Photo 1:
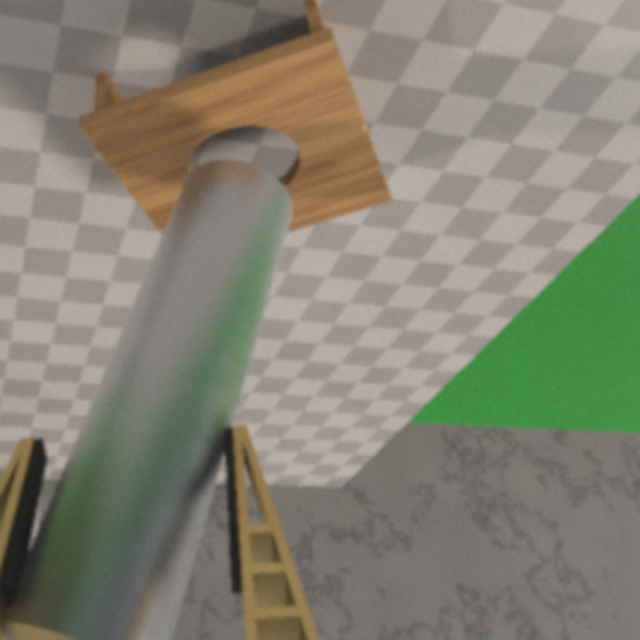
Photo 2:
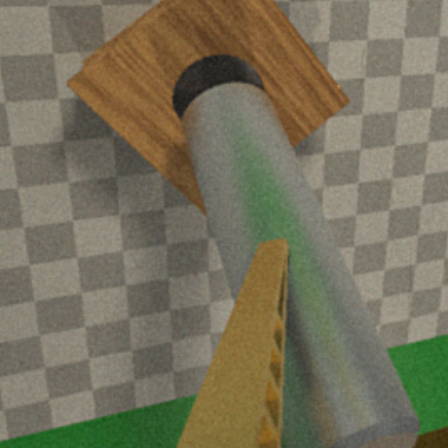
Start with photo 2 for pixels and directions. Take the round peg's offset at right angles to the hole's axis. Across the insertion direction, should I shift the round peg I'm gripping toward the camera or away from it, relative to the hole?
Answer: I should shift it toward the camera.
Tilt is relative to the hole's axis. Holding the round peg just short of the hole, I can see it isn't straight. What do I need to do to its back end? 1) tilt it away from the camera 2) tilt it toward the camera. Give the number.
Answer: 2
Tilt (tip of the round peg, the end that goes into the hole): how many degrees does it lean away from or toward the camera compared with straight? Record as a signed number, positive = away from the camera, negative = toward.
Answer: -20°
